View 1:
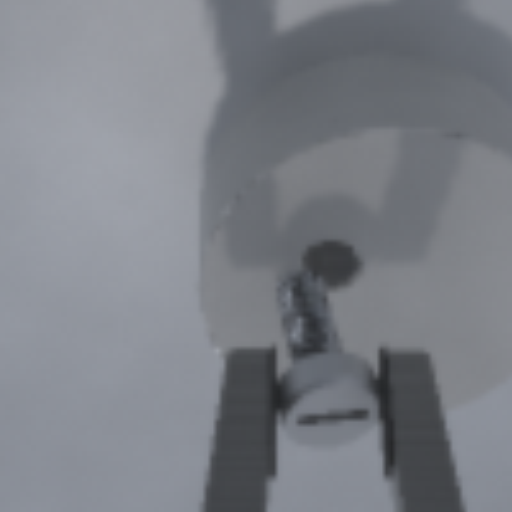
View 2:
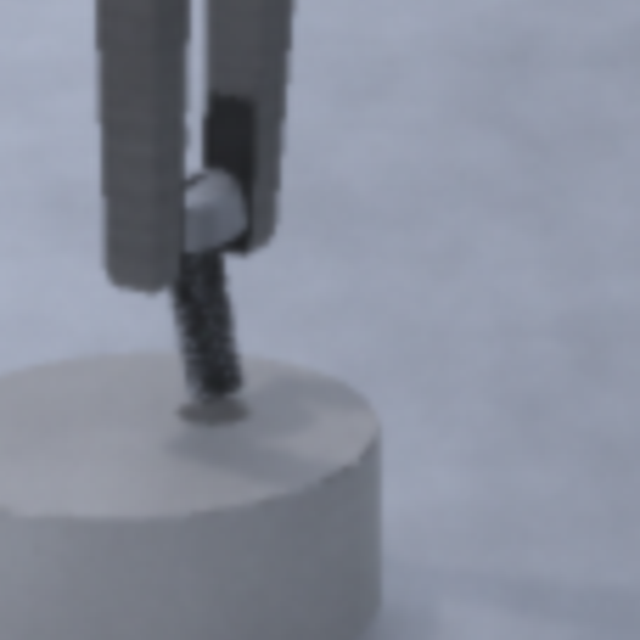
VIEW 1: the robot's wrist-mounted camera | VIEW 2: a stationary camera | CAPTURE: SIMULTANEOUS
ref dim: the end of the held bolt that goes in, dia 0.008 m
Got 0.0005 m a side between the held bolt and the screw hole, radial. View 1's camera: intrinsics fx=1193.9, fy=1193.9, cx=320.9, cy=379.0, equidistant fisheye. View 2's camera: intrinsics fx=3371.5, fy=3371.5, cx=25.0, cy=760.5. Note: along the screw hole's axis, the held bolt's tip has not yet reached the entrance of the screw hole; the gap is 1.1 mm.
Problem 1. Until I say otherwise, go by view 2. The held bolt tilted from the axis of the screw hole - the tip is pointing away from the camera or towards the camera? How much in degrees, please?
away, 4°
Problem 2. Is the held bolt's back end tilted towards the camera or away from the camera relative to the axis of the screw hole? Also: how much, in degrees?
towards, 4°
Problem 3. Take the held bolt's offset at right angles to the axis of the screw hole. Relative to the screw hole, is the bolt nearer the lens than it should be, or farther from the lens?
Farther
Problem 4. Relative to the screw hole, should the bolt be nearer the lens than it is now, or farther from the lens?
Nearer
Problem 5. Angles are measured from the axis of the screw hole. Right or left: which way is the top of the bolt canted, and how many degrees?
Left, 7 degrees
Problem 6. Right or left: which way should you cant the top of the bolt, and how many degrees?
Right, 7 degrees
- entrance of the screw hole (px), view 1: (330, 266)
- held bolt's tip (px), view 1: (298, 287)
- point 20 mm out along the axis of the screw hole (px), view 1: (341, 349)
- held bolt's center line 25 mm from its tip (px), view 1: (329, 402)
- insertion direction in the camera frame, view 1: [-0.07, -0.68, 0.73]
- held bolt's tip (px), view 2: (215, 388)
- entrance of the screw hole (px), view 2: (216, 411)
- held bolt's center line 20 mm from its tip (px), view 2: (191, 247)
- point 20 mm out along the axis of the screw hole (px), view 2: (210, 264)
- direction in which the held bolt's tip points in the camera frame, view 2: [0.19, 0.86, 0.48]
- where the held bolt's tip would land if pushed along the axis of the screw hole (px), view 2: (216, 395)
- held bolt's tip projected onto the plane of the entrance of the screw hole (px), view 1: (298, 283)
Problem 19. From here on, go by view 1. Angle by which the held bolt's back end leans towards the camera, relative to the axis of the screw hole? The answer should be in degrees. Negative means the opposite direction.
-5
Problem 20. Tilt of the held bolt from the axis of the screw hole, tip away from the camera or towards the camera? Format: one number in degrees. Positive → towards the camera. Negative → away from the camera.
+5
